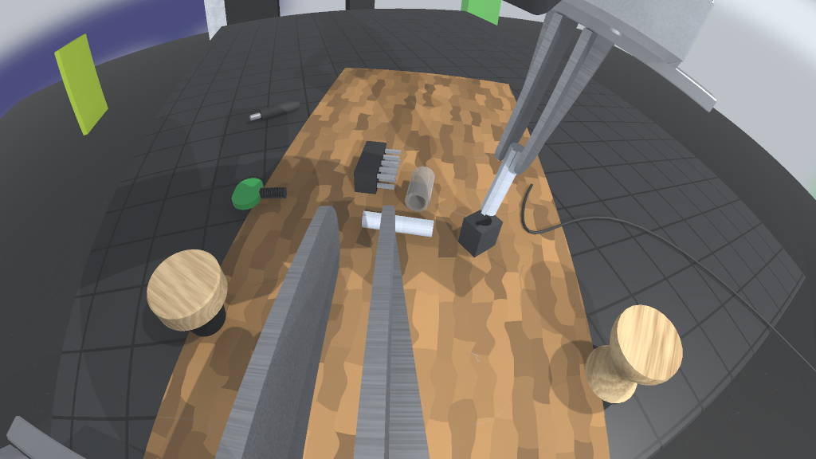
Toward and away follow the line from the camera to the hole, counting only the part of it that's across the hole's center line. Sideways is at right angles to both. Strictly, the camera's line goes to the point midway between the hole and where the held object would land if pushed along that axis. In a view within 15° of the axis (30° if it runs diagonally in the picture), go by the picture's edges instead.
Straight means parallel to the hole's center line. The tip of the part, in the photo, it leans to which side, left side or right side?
left
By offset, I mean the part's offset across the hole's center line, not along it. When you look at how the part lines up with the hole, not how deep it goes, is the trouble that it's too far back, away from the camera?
Yes
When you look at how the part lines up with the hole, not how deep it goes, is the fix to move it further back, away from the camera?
No
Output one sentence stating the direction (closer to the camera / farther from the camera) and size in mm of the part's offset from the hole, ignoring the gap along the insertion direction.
The part is 2.3 mm farther from the camera.
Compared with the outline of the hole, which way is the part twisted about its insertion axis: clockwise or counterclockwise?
It's twisted counterclockwise.
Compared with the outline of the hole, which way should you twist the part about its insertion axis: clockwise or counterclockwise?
Twist it clockwise.
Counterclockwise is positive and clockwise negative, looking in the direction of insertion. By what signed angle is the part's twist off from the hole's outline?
+12°
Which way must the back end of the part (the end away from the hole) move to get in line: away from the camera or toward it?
Toward it
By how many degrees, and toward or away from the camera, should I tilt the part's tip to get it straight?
4 degrees, away from the camera.
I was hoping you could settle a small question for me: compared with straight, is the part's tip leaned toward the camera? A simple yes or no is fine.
Yes
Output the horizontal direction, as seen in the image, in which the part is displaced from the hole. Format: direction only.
right
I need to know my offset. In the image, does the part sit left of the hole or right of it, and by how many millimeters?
Right of it, 0.9 mm
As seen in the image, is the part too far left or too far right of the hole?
Too far right
